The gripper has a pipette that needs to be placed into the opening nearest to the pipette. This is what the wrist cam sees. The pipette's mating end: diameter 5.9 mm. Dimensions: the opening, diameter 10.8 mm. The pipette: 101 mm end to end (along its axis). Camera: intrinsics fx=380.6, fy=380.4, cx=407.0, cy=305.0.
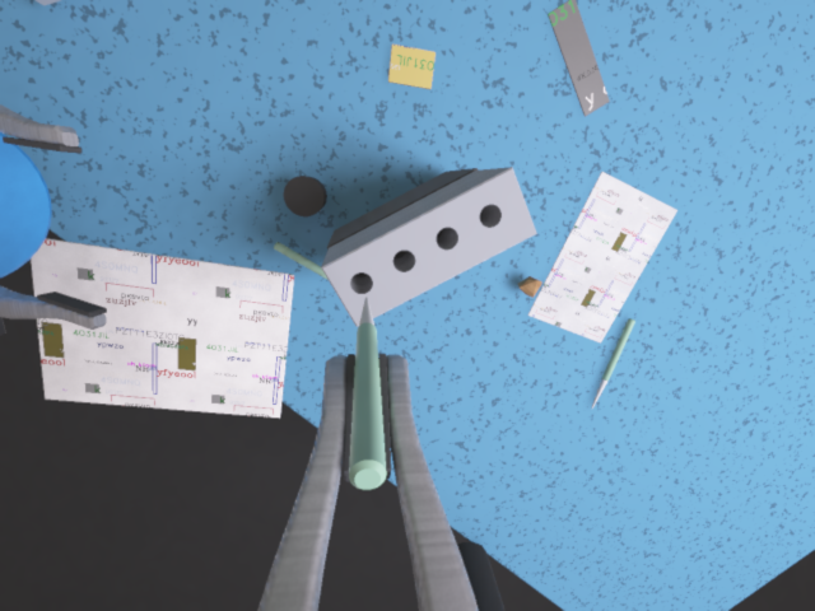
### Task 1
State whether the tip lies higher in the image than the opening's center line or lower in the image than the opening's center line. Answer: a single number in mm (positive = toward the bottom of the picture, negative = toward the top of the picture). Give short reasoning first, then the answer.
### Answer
Tip at (366, 298), opening at (361, 283)
Gap along the axis ≈ 22.2 mm
Pushed straight in, it lands at (365, 284)
Its miss has a component of 1.7 px toward the bottom of the picture
Scale that way ≈ 2.03 px/mm
Offset = 1.7 / 2.03 = 0.8 mm
Final answer: 0.8
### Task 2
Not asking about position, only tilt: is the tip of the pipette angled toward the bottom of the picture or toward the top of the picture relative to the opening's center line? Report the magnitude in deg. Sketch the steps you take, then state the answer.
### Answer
Tip at (366, 298)
50 mm back along its center line: (366, 350)
If it were straight, that would be at (370, 347)
The difference has a component of 3.3 px toward the bottom of the picture
At about 3.07 px/mm, that's 3.3 / 3.07 = 1.1 mm
Its back end leans asin(1.1 / 50) = 1° that way, so its tip points toward the top of the picture
Final answer: Up, 1 degree
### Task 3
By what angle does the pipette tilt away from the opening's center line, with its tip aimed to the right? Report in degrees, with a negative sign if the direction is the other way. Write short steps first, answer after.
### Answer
Tip at (366, 298)
50 mm back along its center line: (366, 350)
If it were straight, that would be at (370, 347)
The difference has a component of 3.9 px to the left
At about 3.37 px/mm, that's 3.9 / 3.37 = 1.2 mm
Its back end leans asin(1.2 / 50) = 1° that way, so its tip points to the right
Final answer: 1
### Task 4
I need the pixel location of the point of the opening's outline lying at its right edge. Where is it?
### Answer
(373, 283)
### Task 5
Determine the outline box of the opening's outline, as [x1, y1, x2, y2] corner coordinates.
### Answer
[350, 272, 373, 294]
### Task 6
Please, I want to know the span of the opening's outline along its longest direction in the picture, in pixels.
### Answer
23 px
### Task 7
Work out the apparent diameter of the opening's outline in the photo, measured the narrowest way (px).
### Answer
22 px
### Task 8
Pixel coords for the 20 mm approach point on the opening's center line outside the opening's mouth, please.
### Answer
(362, 295)
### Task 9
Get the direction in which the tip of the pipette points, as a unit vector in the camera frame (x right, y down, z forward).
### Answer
[-0.10, -0.33, 0.94]
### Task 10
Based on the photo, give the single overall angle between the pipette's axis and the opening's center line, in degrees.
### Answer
2 degrees
